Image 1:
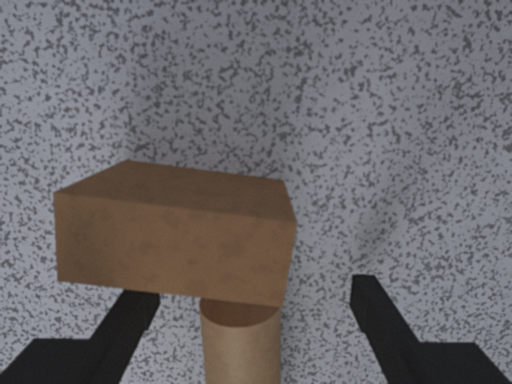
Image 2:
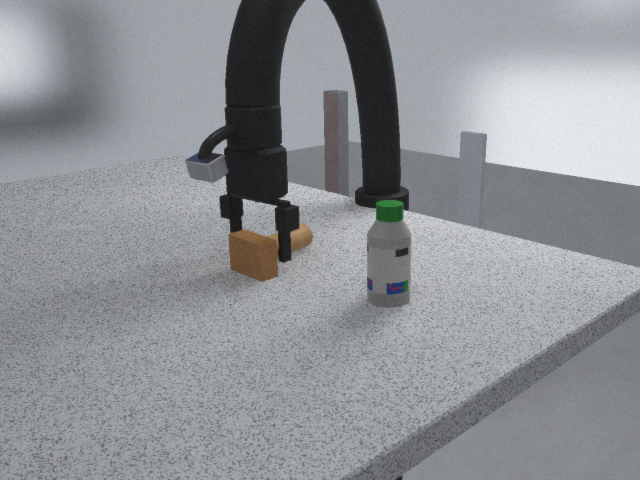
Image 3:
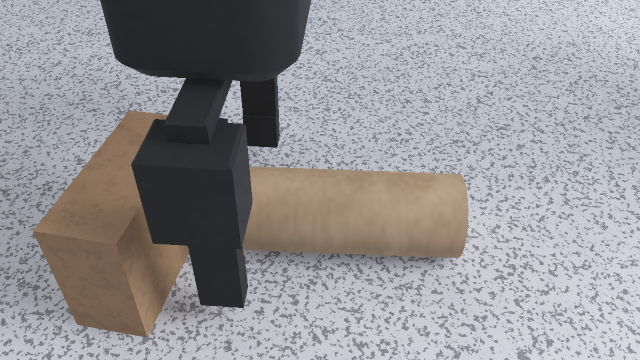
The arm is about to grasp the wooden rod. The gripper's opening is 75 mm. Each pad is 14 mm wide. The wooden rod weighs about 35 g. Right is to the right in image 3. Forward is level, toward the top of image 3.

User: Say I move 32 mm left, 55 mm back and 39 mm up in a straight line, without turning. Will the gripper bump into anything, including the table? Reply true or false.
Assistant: true
